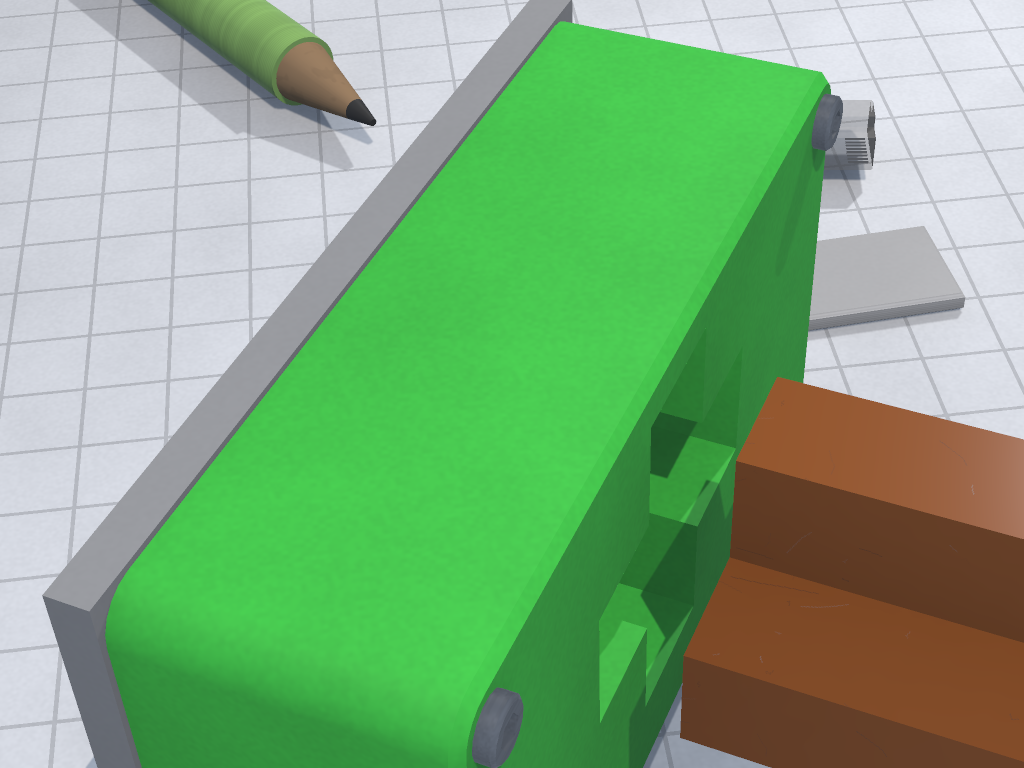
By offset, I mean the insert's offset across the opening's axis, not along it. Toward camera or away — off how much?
1.0 mm toward the camera.
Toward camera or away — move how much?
1.0 mm away from the camera.
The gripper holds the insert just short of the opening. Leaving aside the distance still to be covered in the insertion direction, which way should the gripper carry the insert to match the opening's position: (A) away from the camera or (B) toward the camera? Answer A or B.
A
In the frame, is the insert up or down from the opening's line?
It's down from the line in the frame.
